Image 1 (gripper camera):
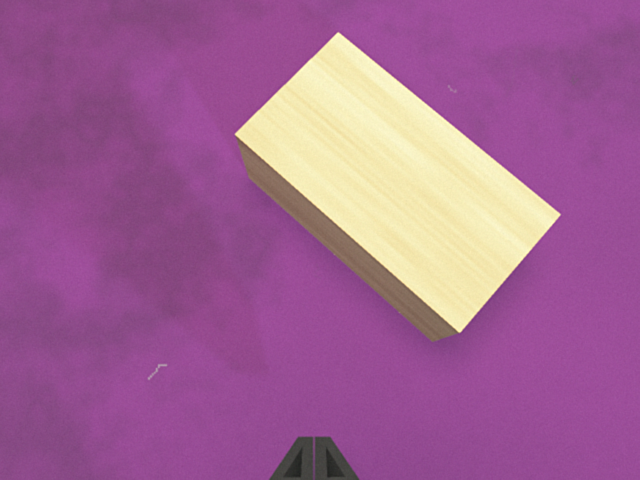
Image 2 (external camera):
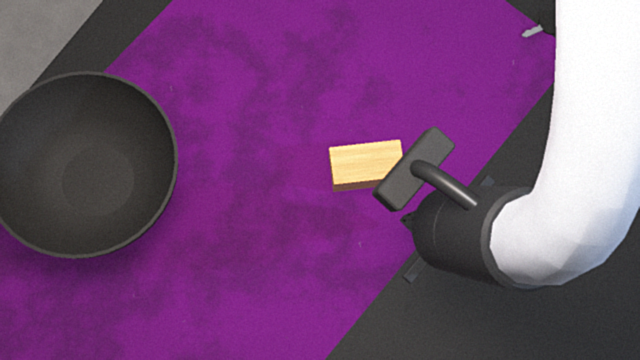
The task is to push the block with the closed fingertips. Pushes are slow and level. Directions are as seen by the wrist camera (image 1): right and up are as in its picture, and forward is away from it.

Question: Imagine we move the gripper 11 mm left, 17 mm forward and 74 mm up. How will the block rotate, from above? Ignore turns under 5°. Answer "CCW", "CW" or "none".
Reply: CW
